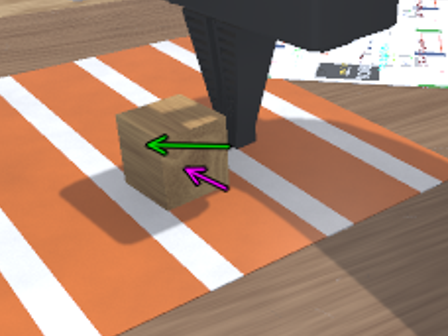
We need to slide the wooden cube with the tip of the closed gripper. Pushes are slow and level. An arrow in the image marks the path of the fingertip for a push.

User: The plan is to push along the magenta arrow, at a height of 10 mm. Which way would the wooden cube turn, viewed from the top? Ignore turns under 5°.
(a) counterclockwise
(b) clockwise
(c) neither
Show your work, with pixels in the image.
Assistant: The push goes from [226, 188] to [186, 169].
In the image, it goes mostly left.
The center of mass is at [173, 150]. Projected to the push's height, it's at [175, 164].
The push's line passes through the center of mass.
Pushing left, through the center of mass, slides it with almost no turn.
Answer: c
